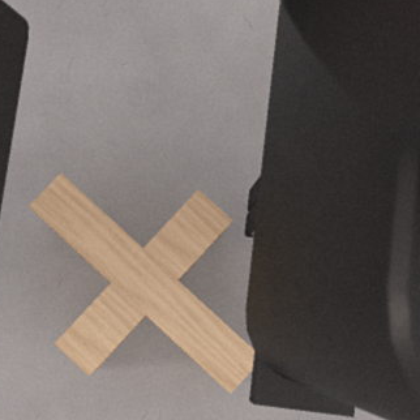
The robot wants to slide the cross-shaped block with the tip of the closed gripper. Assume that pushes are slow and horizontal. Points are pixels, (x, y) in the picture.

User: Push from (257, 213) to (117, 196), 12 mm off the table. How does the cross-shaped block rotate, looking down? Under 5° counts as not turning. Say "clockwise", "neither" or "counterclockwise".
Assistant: counterclockwise

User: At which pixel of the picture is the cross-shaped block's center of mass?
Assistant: (144, 285)

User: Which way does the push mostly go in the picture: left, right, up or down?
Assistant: left
